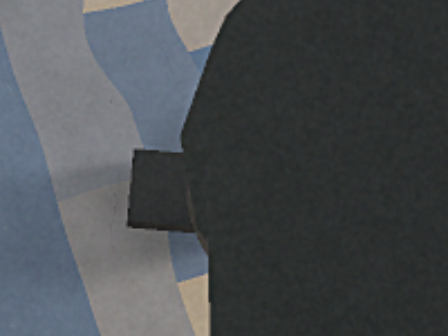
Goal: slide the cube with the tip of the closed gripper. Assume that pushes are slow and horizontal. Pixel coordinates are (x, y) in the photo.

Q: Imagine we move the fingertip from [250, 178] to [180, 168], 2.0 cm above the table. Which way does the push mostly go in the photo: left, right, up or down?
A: left

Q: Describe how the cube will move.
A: It slides, and turns counterclockwise by about 20° (seen from above).
